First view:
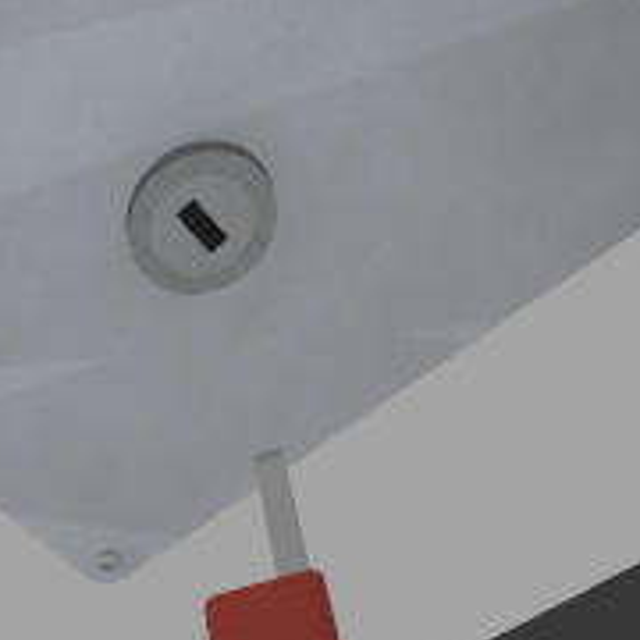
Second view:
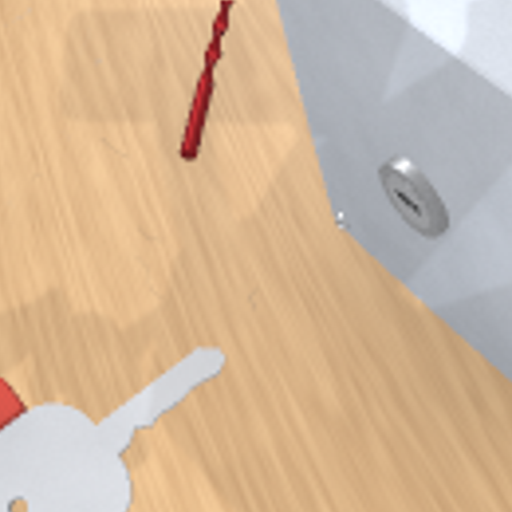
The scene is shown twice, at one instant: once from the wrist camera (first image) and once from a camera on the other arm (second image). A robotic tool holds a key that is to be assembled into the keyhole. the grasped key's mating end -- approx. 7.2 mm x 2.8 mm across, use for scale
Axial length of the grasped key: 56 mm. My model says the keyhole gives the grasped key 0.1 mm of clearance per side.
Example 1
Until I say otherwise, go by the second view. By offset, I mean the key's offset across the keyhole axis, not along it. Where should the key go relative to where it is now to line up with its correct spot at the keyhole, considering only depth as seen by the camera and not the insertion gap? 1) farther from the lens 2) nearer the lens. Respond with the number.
2
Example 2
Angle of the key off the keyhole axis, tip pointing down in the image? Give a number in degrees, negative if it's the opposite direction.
0
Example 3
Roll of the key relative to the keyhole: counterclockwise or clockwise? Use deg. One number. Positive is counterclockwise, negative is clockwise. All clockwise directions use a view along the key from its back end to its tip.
-23
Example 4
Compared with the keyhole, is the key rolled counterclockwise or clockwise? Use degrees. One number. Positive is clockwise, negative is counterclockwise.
23
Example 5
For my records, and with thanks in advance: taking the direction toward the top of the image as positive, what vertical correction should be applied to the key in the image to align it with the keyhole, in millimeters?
+1.6 mm
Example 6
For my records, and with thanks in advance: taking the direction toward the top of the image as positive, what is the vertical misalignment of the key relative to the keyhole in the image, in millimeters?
-1.6 mm
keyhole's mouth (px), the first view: [202, 226]
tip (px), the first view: [269, 460]
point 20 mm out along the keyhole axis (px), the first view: [219, 315]
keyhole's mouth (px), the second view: [408, 202]
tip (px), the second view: [222, 354]
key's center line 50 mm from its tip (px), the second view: [21, 508]
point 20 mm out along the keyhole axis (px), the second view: [333, 258]
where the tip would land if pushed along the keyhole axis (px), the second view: [410, 210]
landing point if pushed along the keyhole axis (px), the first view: [216, 210]
